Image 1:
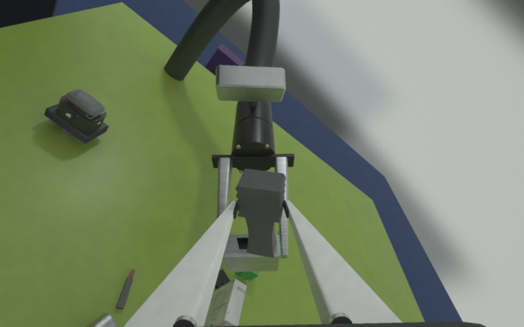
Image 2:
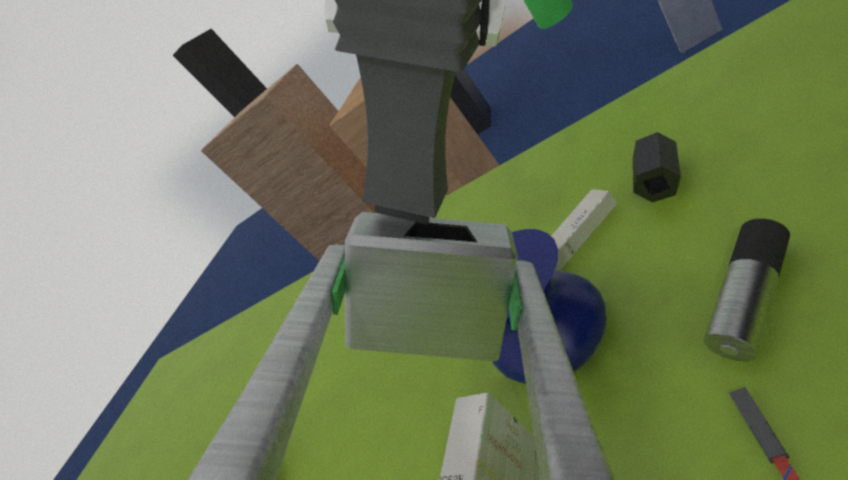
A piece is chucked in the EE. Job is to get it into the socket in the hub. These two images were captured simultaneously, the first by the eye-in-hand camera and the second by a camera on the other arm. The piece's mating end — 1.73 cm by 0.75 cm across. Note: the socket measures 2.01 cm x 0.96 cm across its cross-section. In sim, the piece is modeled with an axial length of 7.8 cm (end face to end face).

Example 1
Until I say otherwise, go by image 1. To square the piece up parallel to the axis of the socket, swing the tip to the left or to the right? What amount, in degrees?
Right, 1.3°
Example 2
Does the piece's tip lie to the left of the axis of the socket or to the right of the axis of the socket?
Right
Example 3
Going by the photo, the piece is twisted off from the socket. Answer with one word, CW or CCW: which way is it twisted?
CW
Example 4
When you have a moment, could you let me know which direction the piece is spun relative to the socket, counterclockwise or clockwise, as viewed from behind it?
Clockwise
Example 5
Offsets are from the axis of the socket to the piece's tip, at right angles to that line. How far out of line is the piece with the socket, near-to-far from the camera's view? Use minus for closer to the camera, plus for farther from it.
-9 mm
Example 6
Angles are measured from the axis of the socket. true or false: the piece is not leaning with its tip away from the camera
true
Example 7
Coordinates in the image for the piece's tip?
(261, 252)
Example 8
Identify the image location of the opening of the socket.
(248, 243)
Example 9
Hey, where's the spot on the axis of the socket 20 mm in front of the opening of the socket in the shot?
(247, 232)
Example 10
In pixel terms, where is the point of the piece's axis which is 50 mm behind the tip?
(261, 209)
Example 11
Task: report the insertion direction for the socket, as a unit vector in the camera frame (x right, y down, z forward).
[0.01, 0.66, 0.75]
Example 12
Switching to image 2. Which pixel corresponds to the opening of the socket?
(441, 231)
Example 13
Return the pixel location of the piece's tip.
(405, 211)
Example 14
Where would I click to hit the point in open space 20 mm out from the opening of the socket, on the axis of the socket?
(447, 166)
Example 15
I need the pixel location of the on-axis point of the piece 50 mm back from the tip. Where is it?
(410, 48)
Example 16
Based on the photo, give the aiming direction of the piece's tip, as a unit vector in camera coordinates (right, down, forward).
[-0.06, 0.75, 0.65]
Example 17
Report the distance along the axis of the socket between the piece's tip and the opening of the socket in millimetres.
1 mm
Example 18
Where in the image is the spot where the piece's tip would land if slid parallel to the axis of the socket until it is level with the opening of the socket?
(405, 215)
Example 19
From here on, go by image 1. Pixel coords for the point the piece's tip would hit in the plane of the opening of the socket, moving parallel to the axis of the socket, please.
(261, 252)
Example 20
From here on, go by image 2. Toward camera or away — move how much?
9 mm toward the camera.
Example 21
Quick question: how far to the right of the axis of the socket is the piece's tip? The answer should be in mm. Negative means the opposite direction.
-11
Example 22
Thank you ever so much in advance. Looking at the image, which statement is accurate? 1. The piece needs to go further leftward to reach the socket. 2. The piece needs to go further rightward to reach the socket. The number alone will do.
2
